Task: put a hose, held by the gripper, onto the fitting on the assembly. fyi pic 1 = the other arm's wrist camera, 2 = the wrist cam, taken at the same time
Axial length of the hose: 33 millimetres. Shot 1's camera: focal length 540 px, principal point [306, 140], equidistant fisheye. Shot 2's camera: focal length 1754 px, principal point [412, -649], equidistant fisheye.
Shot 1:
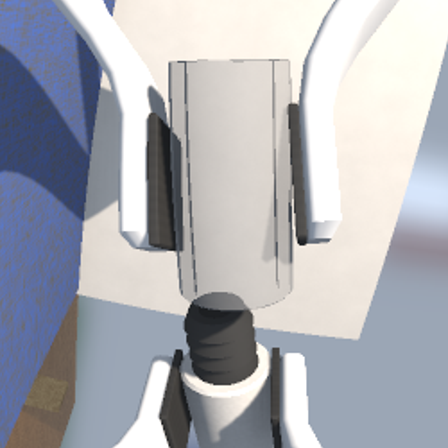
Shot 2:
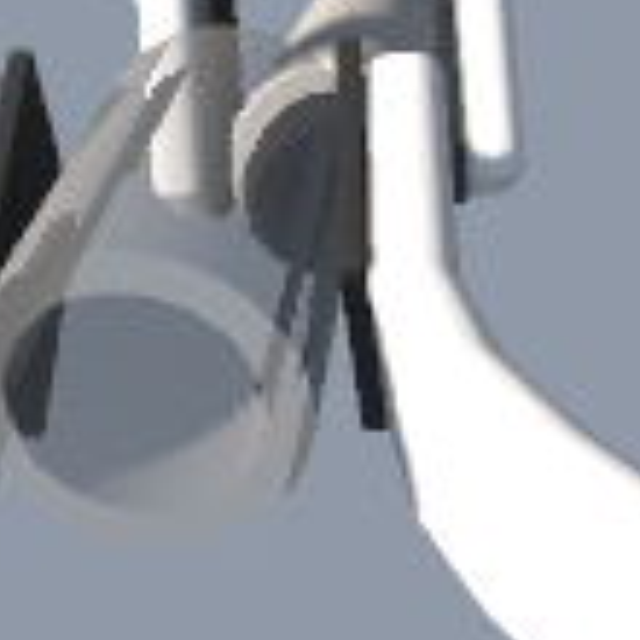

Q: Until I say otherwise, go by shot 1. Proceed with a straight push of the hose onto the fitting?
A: Not yet. Tilt the hose's back end 4° left and 11° toward the camera, pivoting on its leading end. Move the hose 3.6 mm left and 6.8 mm away from the camera. Then push it straight on.
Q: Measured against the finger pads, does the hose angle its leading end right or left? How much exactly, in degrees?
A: left, 3°
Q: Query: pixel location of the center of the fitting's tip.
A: [216, 307]
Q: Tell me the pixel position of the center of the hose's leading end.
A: [236, 287]
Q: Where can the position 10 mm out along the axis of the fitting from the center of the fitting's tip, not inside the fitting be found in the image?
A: [208, 257]
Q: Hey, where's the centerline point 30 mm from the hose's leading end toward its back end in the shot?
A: [229, 85]
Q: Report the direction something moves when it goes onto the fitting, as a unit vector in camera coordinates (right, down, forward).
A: [0.04, 0.95, 0.32]
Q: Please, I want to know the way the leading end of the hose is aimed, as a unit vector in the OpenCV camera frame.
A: [0.01, 0.99, 0.13]
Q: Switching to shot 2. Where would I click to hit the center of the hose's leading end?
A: [233, 146]
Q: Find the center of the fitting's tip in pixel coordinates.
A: [323, 204]
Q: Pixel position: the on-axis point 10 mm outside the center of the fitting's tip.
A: [312, 239]
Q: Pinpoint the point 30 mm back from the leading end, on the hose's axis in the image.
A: [146, 371]
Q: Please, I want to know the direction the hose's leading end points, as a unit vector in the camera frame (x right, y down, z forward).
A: [0.05, 0.06, 1.00]
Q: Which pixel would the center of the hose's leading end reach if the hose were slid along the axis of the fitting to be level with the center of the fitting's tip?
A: [247, 123]
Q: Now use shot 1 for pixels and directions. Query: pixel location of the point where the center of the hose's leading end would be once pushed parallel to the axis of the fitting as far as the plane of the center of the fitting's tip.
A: [241, 329]
